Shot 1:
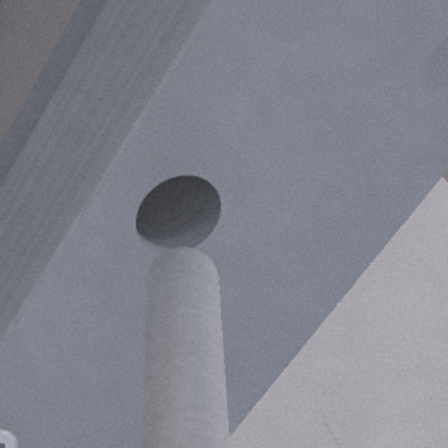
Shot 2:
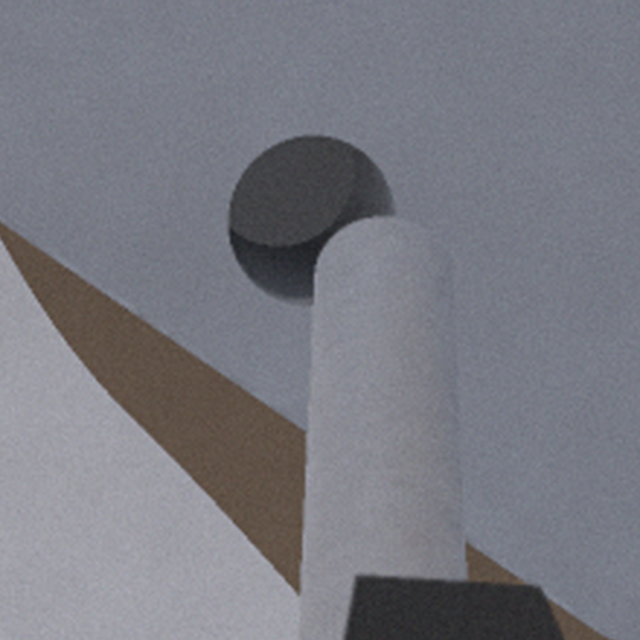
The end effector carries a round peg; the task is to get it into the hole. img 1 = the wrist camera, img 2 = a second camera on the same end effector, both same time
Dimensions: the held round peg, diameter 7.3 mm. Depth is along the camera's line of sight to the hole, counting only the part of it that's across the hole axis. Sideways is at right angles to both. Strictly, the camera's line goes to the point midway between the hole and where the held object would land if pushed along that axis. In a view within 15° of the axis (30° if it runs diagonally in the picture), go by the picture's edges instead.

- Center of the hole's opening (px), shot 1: [178, 215]
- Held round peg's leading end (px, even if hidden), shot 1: [182, 276]
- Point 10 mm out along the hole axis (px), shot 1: [210, 273]
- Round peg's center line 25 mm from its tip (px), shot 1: [185, 423]
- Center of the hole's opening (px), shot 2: [312, 222]
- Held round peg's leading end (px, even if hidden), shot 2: [383, 272]
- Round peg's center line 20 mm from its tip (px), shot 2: [383, 494]
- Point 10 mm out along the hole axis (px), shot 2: [337, 262]
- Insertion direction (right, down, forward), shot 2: [-0.15, -0.44, 0.89]
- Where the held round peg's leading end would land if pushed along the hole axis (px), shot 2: [367, 248]
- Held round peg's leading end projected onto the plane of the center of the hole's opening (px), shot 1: [165, 243]
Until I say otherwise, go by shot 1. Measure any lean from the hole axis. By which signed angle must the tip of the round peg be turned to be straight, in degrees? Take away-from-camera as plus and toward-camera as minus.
-15°
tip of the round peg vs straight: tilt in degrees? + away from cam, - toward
+15°
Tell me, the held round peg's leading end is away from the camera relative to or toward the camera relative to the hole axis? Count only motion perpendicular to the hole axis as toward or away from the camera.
Away
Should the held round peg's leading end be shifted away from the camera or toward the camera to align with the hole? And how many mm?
Toward, 2.3 mm
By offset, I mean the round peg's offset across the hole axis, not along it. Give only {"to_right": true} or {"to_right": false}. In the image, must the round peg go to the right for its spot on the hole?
{"to_right": true}
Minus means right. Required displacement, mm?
-2.5 mm
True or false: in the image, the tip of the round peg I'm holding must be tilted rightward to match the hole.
False
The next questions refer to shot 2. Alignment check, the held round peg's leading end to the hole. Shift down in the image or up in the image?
Up
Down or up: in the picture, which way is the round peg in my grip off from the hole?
down
